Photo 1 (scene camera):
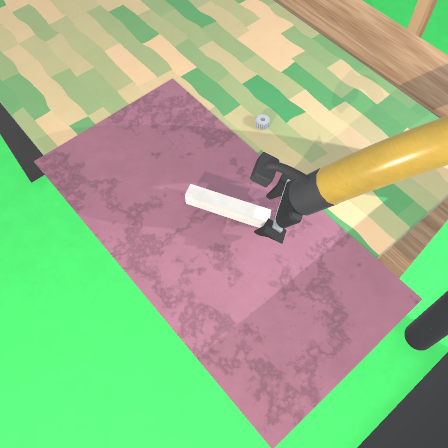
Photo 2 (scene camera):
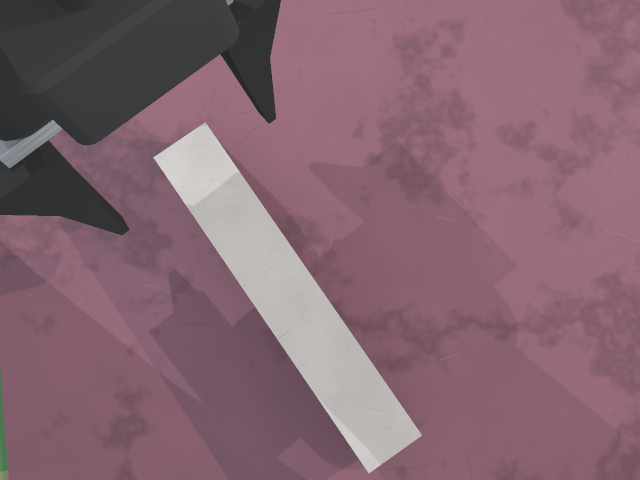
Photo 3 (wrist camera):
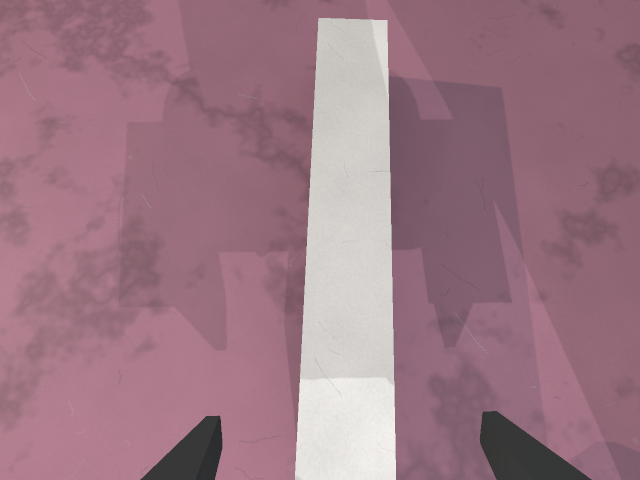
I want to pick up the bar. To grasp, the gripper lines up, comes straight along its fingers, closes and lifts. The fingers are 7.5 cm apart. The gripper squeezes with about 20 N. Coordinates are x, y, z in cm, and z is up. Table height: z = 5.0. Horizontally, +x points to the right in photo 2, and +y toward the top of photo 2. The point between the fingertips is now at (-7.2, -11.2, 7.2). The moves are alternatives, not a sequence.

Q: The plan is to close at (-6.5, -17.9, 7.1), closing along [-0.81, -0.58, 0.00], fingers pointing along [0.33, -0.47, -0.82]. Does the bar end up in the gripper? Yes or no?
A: No

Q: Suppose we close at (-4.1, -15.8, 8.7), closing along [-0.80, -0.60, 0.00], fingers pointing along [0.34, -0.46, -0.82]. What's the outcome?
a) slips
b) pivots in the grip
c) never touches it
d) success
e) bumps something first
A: c

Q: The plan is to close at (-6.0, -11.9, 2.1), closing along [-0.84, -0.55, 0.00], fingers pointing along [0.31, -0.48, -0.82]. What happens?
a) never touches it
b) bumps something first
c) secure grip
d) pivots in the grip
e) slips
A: b
